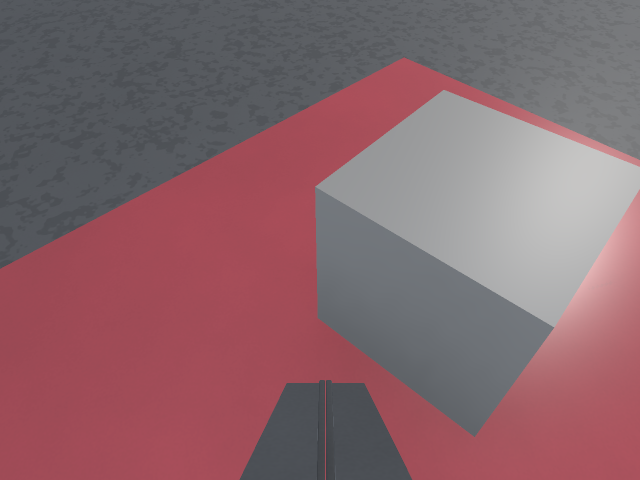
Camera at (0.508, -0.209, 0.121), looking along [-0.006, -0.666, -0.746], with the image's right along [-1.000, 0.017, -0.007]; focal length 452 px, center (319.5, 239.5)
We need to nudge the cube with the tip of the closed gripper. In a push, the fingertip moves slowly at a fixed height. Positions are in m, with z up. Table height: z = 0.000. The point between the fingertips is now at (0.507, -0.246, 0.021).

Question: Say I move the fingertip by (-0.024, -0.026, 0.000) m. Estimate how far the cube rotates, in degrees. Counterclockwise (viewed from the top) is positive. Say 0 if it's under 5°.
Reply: 0

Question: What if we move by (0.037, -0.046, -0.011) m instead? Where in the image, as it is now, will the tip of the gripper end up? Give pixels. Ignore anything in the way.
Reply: (200, 279)

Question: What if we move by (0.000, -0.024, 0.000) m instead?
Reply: (323, 320)

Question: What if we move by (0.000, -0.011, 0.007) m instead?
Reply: (324, 356)

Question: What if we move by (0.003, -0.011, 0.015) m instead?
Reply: (310, 341)
